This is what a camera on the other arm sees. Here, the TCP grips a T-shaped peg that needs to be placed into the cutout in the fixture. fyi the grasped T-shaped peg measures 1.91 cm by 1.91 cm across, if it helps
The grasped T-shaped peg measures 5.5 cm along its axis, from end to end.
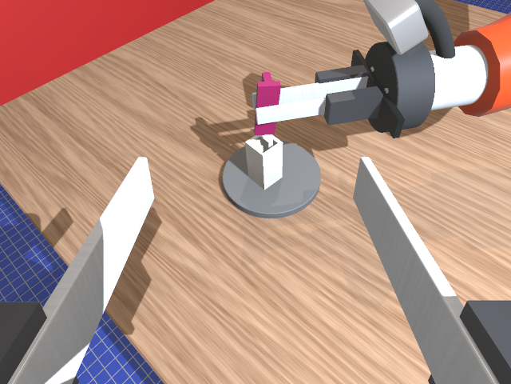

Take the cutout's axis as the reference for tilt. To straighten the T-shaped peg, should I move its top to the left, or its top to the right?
Top to the left

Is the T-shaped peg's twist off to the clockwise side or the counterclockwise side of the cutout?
clockwise

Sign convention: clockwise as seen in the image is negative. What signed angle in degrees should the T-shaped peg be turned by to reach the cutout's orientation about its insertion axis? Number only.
33

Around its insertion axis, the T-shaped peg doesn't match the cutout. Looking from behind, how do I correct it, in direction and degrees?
Counter-clockwise by 33°
